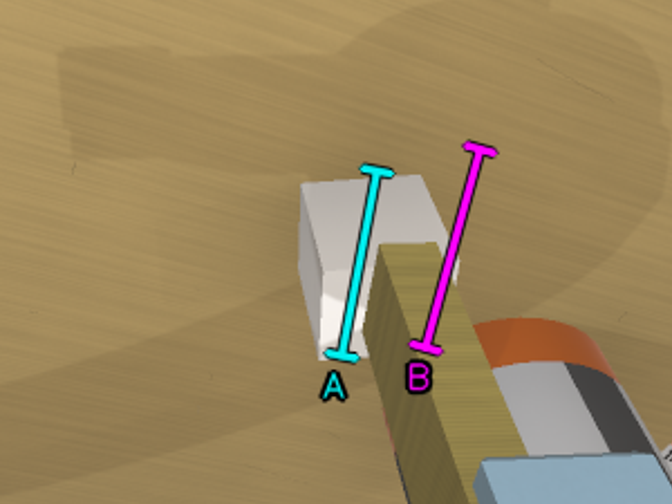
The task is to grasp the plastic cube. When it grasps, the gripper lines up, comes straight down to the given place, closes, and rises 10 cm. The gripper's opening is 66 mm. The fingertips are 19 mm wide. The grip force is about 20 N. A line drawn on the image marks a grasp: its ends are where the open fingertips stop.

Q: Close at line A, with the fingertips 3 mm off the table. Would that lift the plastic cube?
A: Yes
